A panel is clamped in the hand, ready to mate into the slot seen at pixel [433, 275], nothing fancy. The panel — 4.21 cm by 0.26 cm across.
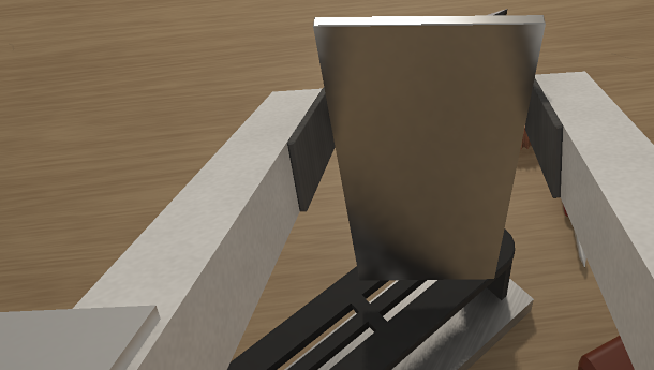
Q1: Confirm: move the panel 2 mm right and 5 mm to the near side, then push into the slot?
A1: No. That move goes the wrong way. Turn the panel 41° counterclockwise, as seen from its top. Shift the panel 2 mm right and 5 mm to the far side. Then slide it straight in.
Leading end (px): x=426, y=276
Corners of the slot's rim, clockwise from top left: x=378, y=312, x=476, y=233, x=484, y=240, x=387, y=321
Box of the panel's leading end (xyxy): [359, 272, 494, 280]
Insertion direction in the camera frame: [0.04, 0.59, 0.81]
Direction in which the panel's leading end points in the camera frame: [0.00, 0.58, 0.81]
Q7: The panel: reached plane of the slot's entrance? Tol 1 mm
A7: No
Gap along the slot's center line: 8 mm
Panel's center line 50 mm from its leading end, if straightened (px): x=420, y=175
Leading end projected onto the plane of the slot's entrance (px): x=427, y=288
